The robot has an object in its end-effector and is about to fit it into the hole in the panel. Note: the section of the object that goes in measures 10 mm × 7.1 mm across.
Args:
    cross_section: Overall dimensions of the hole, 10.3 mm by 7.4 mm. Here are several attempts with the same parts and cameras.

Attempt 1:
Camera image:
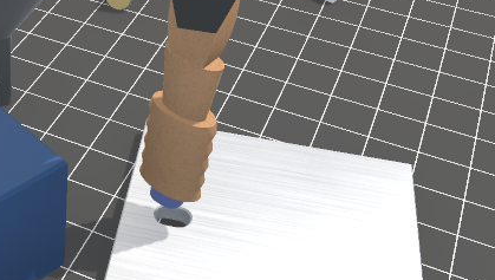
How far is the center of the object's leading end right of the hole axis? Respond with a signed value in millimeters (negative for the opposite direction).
-2.8
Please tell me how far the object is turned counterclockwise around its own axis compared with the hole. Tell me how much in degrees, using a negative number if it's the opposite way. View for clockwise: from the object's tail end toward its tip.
-28
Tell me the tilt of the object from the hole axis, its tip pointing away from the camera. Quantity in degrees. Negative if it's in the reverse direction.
0
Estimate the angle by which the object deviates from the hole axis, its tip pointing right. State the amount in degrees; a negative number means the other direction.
0
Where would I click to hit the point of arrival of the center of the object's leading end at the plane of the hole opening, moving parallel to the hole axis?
(163, 214)
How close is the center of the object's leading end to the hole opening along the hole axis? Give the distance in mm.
6.9 mm

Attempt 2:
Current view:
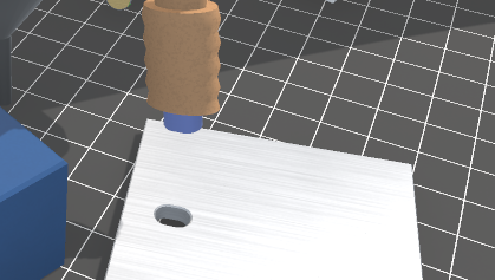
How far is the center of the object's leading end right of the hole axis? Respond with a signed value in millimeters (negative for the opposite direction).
-2.2
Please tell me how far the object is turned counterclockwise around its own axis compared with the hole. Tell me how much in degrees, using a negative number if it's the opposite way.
-18
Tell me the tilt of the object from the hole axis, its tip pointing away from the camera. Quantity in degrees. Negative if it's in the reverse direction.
-9
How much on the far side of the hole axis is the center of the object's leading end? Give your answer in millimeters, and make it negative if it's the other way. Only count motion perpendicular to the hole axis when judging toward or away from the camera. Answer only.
3.0
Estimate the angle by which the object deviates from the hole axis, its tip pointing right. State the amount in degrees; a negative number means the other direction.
11
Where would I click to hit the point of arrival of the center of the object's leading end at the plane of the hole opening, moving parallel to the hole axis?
(166, 206)
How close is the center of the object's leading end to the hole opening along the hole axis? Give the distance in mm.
30.5 mm
